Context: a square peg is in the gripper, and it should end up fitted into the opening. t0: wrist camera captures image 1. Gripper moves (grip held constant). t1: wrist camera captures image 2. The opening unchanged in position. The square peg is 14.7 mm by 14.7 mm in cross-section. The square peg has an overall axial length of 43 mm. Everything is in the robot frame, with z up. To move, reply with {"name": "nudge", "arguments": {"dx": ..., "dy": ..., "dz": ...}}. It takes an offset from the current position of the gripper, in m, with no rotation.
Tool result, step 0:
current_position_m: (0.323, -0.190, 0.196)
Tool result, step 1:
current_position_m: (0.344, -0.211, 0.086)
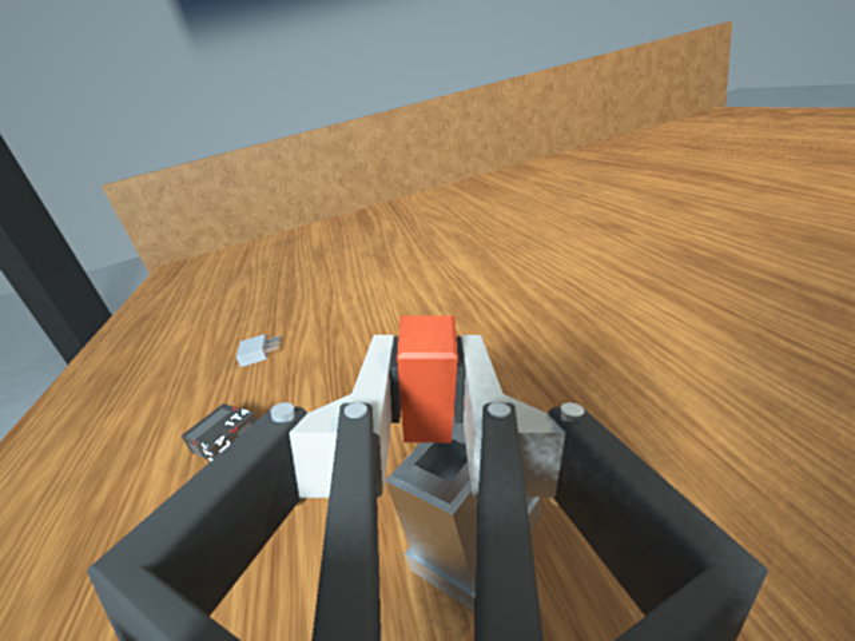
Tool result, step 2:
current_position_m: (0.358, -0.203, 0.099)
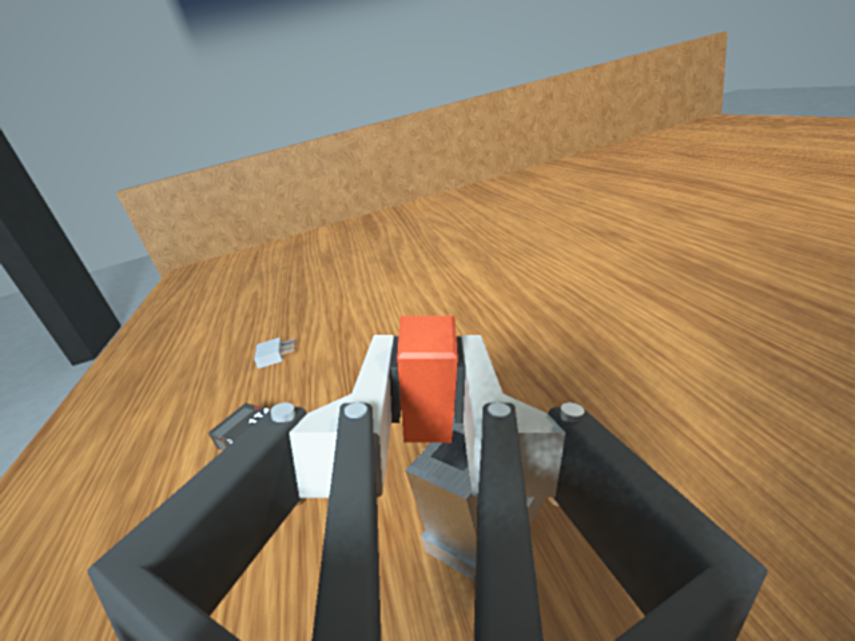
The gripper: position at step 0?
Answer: (0.323, -0.190, 0.196)
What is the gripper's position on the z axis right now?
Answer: 0.099 m
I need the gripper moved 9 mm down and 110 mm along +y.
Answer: {"name": "nudge", "arguments": {"dx": 0.000, "dy": 0.110, "dz": -0.009}}
